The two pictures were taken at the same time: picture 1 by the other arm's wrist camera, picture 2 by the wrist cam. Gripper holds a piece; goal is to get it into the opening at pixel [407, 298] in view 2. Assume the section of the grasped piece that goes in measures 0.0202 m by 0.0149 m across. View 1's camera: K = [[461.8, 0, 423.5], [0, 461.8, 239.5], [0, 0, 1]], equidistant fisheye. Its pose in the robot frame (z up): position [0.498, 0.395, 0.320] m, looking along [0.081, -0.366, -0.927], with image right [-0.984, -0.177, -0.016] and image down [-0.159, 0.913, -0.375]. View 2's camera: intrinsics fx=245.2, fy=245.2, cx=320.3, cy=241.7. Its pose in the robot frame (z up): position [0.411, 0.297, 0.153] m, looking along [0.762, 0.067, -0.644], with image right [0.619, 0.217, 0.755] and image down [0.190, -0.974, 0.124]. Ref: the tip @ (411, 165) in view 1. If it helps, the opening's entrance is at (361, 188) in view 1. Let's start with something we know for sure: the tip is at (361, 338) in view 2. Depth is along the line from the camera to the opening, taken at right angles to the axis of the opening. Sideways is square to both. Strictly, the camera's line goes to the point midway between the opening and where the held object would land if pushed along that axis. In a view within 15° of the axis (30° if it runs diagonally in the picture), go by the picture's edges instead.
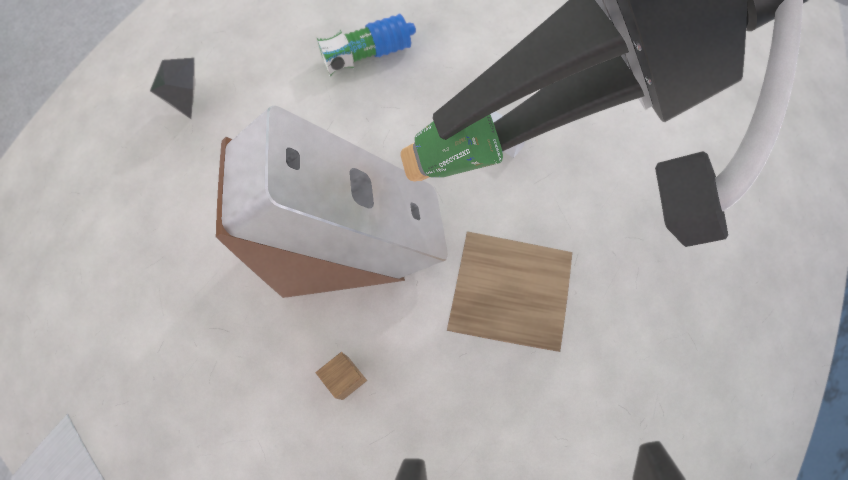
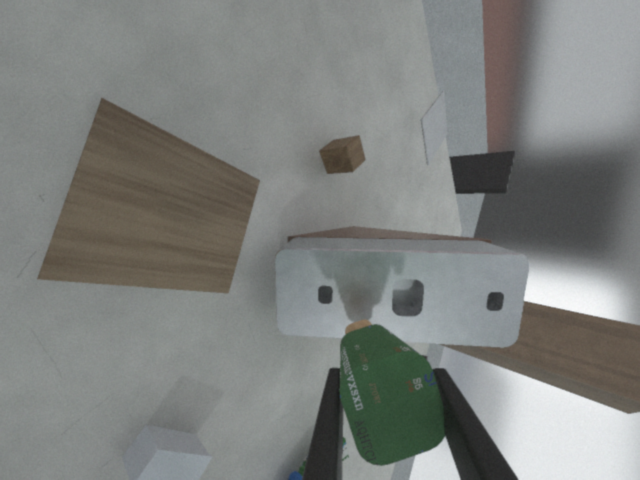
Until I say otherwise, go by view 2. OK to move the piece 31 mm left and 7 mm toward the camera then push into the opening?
No. That move goes the wrong way. Tilt the piece's back end 9.7° left and 4.3° away from the camera, pivoting on its tip. Twist it 17.9° clockwise, as seen from its back end. Move the piece 31 mm right and 7 mm toward the camera. Then guide it straight in.
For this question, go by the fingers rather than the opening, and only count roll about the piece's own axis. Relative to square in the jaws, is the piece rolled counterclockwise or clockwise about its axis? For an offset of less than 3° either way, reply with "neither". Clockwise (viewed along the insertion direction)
Counterclockwise
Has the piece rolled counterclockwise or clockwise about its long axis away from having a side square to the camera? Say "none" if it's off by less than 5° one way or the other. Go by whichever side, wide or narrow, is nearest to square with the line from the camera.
Clockwise
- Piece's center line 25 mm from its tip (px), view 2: (373, 364)
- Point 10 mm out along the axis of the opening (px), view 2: (412, 305)
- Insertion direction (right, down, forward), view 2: [0.09, -0.18, 0.98]
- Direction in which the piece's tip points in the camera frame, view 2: [-0.04, -0.06, 1.00]
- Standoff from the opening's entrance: 16 mm
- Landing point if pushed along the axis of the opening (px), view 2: (359, 323)
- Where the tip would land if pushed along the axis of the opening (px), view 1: (390, 176)
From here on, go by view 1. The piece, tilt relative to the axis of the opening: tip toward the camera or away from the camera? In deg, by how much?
10.5° away
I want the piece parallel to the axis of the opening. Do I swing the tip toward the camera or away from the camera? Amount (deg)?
10.5° toward
